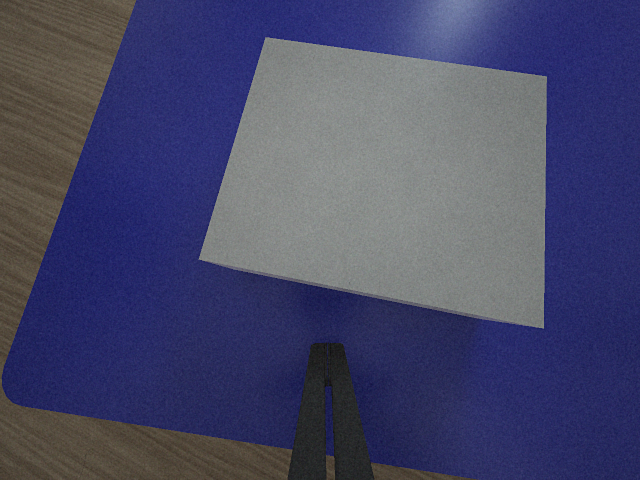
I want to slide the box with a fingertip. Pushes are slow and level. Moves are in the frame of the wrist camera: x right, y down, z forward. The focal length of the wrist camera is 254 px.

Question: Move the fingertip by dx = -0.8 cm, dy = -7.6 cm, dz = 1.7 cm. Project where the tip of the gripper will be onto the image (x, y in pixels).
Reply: (309, 185)

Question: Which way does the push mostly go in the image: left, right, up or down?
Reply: up

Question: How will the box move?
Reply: It slides, and turns clockwise by about 25° (seen from above).

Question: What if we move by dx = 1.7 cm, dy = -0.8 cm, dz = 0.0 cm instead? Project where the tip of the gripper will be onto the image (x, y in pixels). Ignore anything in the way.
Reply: (365, 327)

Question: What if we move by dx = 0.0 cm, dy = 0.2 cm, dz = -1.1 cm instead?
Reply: (327, 362)
